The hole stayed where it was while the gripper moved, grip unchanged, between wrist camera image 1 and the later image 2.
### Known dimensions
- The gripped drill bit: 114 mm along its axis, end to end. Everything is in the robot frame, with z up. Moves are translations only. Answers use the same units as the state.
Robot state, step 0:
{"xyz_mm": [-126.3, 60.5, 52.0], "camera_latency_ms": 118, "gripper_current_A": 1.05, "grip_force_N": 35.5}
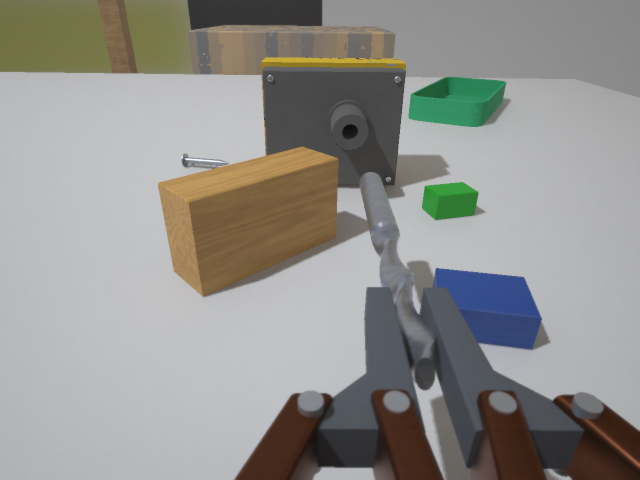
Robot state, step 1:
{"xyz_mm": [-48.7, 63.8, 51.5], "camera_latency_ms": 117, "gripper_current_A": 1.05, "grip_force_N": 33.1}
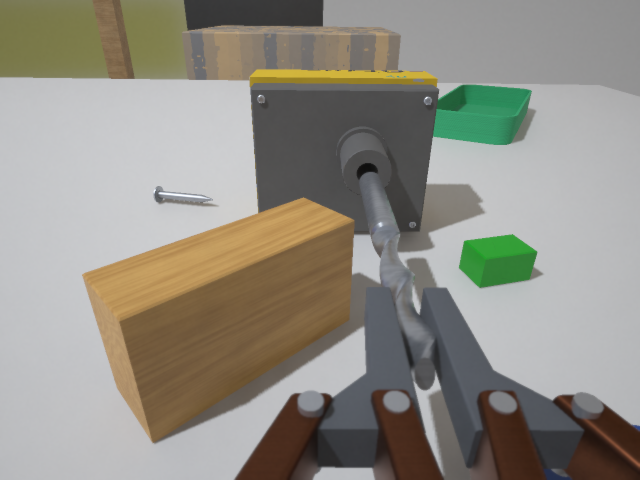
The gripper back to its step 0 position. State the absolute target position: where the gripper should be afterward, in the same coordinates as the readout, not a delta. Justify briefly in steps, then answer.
Now at [-48.7, 63.8, 51.5]
Move by [-77.6, -3.3, 0.5]
x: -48.7 - 77.6 = -126.3
y: 63.8 - 3.3 = 60.5
z: 51.5 + 0.5 = 52.0
Answer: [-126.3, 60.5, 52.0]
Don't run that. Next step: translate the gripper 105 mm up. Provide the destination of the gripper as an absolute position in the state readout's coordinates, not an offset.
[-48.7, 63.8, 156.5]
